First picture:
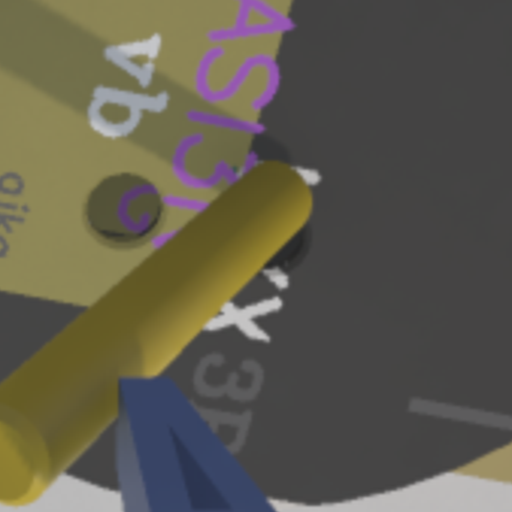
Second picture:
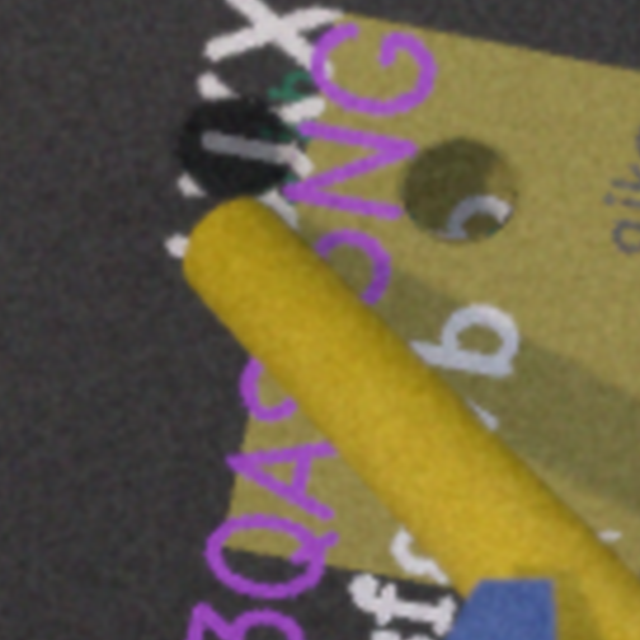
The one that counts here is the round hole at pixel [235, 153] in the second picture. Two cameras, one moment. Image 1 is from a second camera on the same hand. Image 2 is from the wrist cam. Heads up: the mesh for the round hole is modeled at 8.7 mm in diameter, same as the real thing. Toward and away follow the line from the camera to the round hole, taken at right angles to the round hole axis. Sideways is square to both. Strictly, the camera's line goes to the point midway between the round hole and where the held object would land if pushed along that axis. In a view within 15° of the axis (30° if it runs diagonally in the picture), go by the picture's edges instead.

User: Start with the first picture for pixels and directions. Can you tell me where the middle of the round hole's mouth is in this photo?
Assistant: [269, 238]

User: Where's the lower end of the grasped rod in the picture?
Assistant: [278, 194]

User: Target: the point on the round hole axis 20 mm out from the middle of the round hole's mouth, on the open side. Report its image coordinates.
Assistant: [309, 333]

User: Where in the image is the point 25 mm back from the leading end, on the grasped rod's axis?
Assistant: [195, 272]

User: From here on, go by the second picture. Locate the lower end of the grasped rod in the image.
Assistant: [229, 243]

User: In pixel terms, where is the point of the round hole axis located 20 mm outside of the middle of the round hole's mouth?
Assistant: [199, 274]

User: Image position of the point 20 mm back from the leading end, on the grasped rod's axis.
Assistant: [353, 376]

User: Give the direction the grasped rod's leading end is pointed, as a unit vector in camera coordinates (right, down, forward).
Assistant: [-0.55, -0.30, 0.78]

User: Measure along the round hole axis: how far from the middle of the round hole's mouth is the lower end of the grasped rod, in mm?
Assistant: 1.9 mm

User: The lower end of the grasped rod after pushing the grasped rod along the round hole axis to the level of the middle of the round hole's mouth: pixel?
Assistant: [232, 232]

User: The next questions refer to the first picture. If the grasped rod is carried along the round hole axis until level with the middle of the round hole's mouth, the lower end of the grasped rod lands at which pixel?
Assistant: [275, 186]

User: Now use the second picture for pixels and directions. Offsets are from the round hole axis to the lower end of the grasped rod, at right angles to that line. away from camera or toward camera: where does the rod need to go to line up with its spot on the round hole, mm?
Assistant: toward camera, 6.4 mm

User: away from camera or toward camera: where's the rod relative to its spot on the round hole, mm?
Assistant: away from camera, 6.4 mm

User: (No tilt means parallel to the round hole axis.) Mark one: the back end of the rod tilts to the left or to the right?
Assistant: right

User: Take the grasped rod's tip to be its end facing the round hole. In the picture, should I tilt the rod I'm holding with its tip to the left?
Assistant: No

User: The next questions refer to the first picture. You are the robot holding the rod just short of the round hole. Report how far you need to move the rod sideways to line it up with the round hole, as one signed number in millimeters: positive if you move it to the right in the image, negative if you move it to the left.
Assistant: -3.0 mm

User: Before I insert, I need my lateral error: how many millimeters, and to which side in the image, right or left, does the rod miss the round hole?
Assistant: 3.0 mm, right

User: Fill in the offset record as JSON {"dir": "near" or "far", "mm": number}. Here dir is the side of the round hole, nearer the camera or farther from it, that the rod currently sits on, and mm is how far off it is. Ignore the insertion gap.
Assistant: {"dir": "near", "mm": 5.8}

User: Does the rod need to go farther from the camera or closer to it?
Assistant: Farther from the camera, by 5.8 mm.

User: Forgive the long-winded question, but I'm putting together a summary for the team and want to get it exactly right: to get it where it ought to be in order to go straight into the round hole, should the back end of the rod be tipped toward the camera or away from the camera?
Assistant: Away
